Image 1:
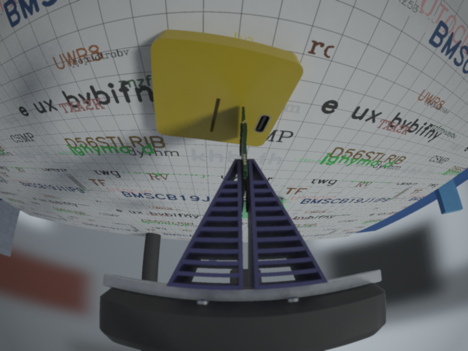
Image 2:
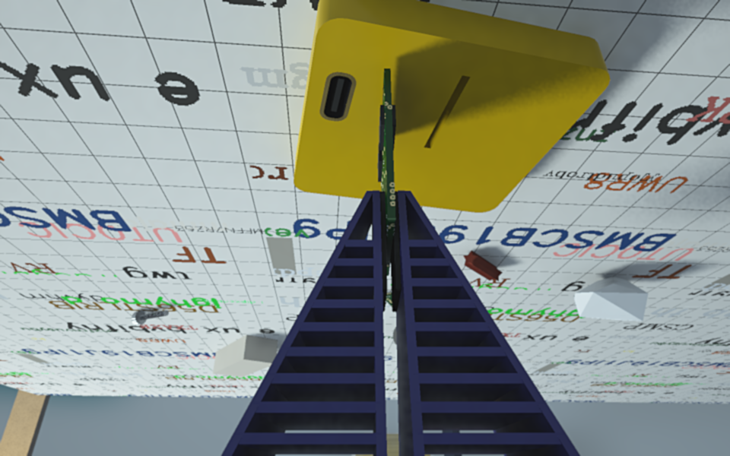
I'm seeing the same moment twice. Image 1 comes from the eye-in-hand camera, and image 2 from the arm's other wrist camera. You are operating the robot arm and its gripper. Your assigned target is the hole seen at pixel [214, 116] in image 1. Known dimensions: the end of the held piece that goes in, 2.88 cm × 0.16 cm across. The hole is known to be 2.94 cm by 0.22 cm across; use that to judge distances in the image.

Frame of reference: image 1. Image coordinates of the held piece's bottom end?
(242, 123)
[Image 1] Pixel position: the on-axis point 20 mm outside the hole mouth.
(212, 142)
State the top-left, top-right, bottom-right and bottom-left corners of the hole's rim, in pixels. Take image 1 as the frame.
(216, 98), (220, 98), (213, 132), (209, 131)
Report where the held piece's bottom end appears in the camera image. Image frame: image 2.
(384, 109)
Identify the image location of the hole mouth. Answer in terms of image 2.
(444, 115)
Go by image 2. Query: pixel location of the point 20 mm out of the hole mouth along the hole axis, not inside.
(451, 174)
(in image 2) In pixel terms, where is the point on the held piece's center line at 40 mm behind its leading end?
(388, 242)
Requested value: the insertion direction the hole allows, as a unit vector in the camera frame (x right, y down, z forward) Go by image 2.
[0.00, -0.88, 0.48]
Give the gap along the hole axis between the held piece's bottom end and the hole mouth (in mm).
2.0 mm
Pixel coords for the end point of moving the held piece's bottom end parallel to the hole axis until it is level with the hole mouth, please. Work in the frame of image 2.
(384, 103)
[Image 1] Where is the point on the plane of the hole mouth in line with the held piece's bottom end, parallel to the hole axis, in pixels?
(242, 121)
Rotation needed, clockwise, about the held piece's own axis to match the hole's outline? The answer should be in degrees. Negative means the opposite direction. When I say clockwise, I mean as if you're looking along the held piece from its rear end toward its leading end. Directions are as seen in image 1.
13
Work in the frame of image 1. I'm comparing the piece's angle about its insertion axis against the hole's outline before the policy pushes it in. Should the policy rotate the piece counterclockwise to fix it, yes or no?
No.
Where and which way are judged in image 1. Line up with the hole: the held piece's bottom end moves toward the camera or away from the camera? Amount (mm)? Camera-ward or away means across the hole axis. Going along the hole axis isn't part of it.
toward, 4.0 mm
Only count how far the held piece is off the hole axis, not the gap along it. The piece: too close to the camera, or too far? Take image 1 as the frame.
Too far
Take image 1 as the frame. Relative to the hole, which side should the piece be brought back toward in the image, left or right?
Left
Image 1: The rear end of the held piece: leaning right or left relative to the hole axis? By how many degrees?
0 deg
